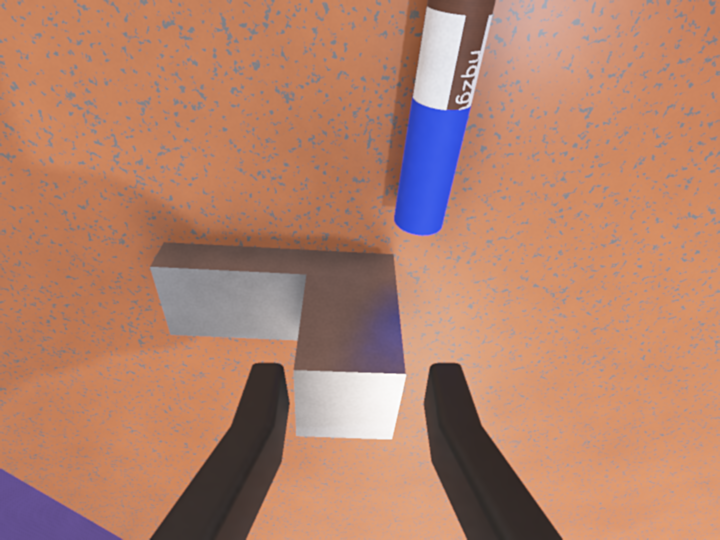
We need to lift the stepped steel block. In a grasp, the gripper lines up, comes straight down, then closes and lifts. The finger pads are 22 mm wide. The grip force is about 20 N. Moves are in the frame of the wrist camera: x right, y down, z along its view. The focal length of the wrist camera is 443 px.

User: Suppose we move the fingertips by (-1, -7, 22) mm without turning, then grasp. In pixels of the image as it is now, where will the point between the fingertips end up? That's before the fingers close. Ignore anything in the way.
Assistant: (353, 349)

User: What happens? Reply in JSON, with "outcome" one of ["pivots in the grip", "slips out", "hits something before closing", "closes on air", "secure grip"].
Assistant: {"outcome": "secure grip"}
